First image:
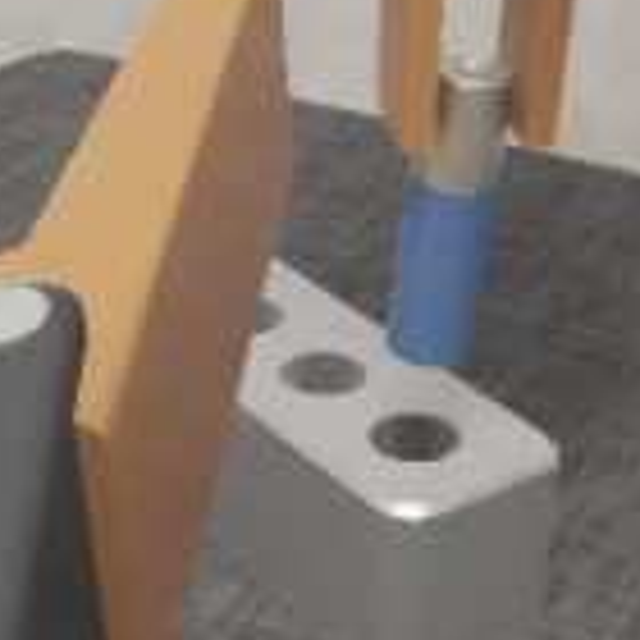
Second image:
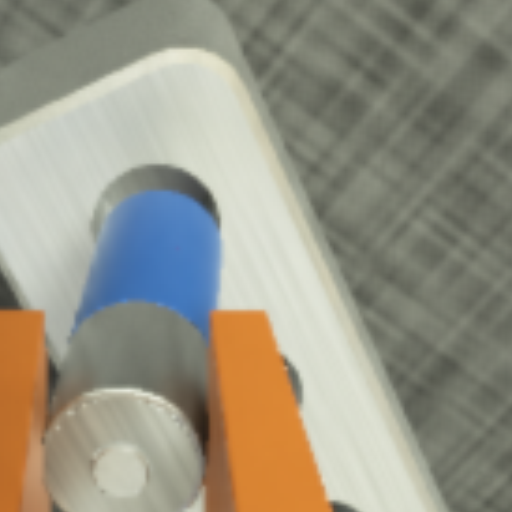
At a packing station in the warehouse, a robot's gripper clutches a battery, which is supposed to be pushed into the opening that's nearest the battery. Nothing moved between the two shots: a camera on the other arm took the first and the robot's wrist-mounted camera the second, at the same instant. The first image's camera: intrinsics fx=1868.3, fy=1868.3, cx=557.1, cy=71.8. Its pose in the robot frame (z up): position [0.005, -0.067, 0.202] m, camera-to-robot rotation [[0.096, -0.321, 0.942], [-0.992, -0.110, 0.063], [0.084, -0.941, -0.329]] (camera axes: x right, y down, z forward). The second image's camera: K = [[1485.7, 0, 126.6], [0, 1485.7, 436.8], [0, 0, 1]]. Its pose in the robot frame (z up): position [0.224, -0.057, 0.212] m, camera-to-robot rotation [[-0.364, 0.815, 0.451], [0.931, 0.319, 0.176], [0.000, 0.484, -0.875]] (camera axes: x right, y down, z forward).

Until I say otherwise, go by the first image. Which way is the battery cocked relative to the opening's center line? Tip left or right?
left

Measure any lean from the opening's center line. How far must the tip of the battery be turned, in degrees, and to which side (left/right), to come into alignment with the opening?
5 degrees, right

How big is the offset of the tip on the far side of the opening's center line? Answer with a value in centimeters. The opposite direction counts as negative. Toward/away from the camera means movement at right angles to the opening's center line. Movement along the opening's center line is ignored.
-0.46

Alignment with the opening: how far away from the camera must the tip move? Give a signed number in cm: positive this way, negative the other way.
0.46
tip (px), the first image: (426, 349)
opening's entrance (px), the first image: (414, 437)
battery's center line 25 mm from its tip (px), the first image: (448, 212)
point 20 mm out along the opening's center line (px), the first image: (421, 334)
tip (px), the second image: (159, 248)
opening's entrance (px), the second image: (156, 226)
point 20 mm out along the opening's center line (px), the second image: (159, 288)
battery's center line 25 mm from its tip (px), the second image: (143, 341)
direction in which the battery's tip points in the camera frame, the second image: [0.08, -0.48, 0.87]
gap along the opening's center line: 1.96 cm
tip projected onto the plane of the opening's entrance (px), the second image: (156, 190)
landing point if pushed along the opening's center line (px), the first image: (419, 451)
